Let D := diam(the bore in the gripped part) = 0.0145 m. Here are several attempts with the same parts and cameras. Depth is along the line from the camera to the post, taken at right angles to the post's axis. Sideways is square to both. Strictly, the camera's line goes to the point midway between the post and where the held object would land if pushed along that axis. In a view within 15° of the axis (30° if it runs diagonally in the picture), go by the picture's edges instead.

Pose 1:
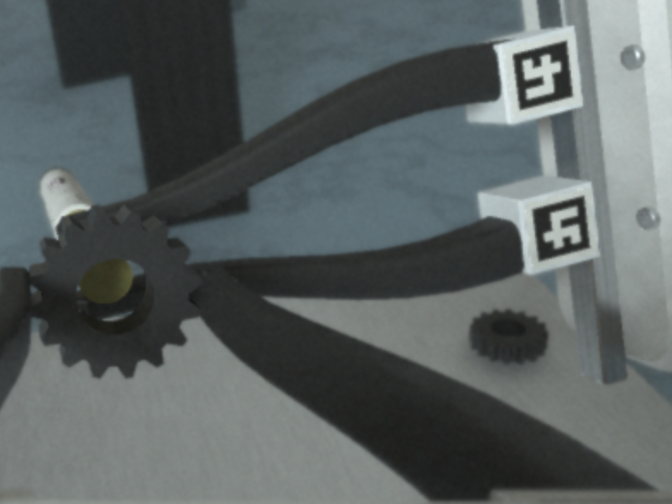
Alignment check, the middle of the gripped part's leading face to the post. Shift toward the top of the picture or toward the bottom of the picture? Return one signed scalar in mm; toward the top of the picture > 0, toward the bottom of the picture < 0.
0
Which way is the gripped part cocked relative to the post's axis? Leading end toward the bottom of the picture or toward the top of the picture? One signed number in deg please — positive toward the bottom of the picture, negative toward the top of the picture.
0
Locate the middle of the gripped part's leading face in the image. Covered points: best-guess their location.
[109, 284]

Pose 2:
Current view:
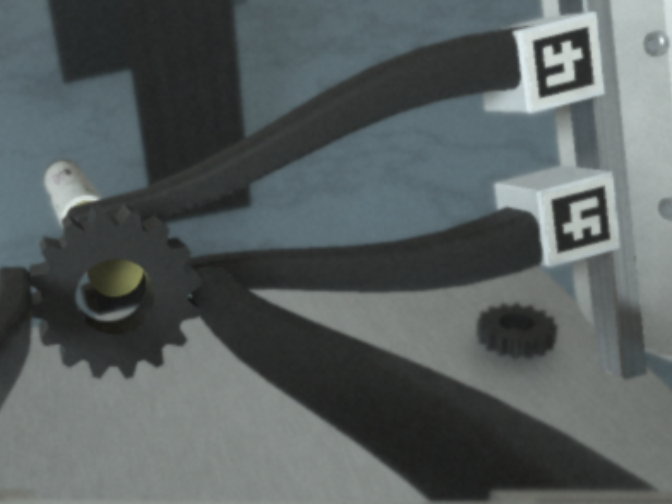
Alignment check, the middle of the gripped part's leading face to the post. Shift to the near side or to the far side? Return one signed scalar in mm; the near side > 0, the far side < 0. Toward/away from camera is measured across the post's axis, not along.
1
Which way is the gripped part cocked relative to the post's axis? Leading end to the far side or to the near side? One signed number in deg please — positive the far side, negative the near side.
0
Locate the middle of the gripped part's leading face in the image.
[109, 284]

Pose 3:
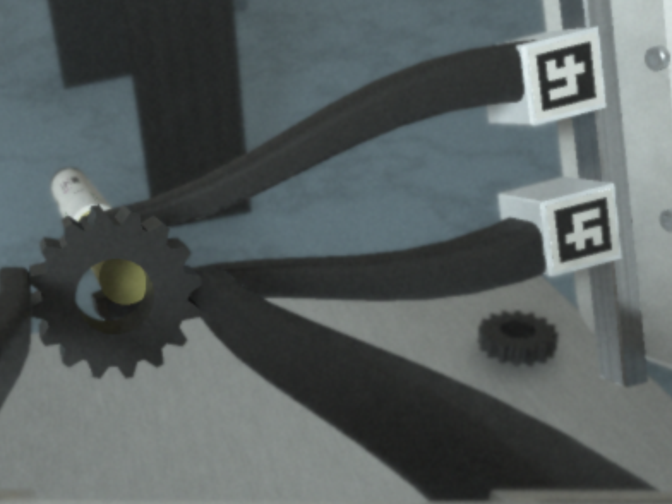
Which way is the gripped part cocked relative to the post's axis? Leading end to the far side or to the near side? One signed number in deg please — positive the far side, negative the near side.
0
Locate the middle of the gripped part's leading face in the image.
[109, 284]

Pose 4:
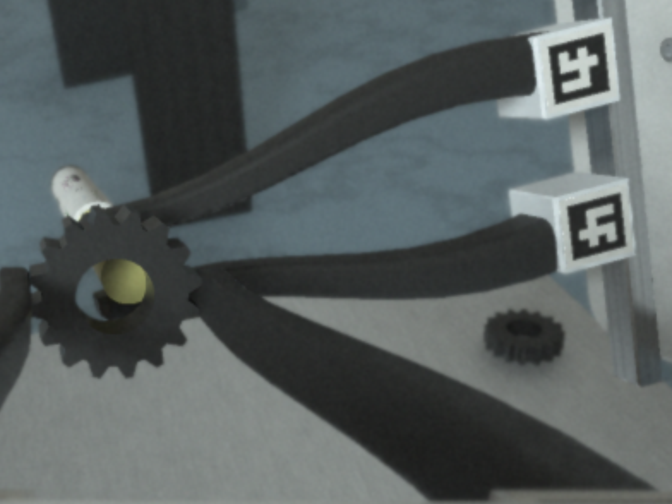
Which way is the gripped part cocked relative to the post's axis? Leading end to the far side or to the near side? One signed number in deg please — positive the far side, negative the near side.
0
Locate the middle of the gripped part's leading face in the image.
[109, 284]

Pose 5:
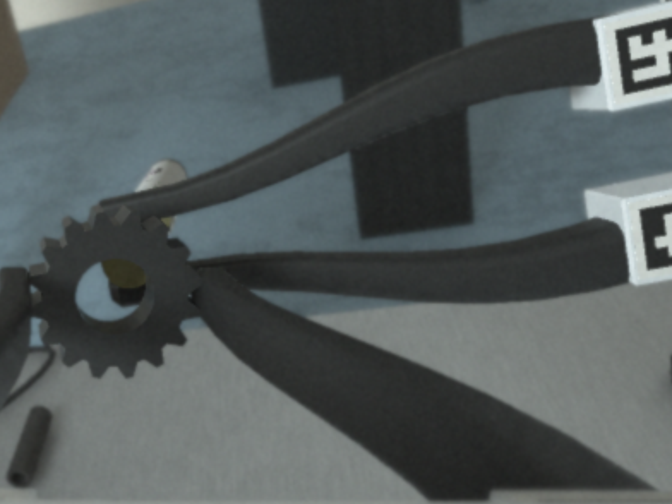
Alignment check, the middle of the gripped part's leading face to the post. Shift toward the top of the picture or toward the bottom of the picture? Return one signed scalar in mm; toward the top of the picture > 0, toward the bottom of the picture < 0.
4
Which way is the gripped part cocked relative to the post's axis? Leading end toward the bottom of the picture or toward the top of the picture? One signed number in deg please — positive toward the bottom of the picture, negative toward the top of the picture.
0
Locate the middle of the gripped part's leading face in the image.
[109, 284]

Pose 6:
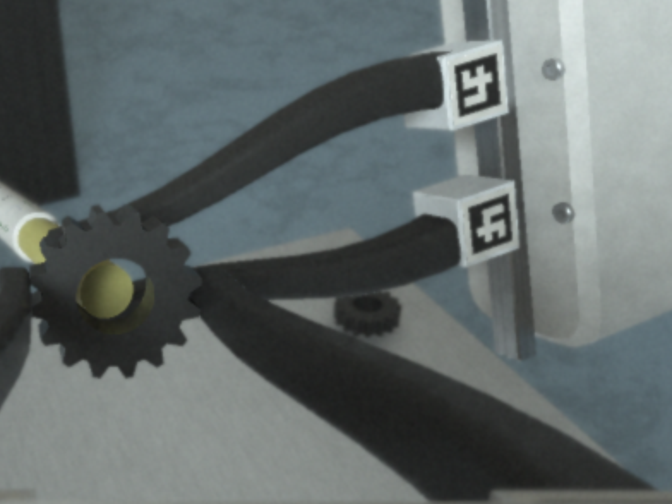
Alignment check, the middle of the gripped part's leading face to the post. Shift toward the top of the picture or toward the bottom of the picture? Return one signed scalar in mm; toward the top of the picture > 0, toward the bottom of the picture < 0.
-3
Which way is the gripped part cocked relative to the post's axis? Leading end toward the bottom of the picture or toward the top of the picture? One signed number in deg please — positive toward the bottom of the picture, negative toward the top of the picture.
1
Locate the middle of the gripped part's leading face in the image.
[109, 284]

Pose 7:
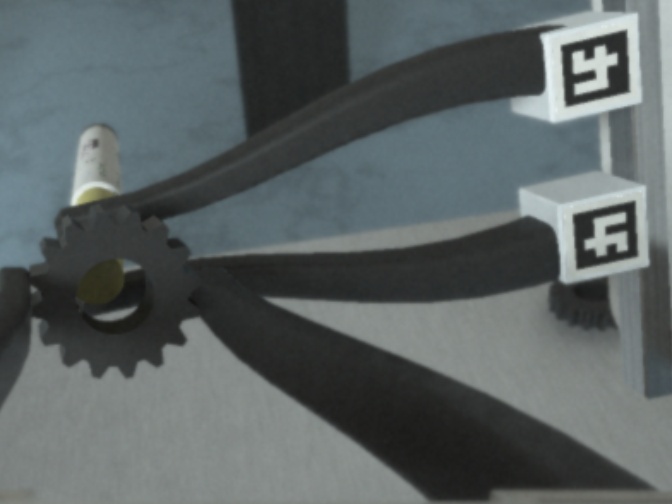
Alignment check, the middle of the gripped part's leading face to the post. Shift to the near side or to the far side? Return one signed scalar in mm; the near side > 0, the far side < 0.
0
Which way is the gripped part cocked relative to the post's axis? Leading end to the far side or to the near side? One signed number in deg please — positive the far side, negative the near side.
6
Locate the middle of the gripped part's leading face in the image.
[109, 284]

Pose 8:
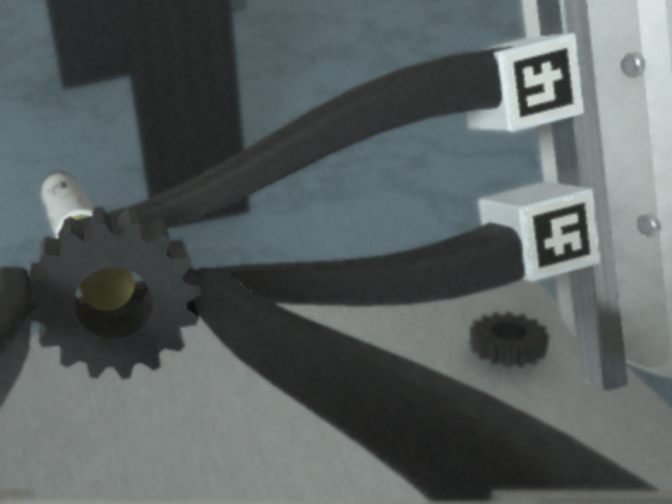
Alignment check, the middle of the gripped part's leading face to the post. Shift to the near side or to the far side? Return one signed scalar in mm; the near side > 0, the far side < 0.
-2
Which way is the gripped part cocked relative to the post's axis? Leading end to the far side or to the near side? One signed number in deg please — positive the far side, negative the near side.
-7
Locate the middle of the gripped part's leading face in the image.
[110, 283]
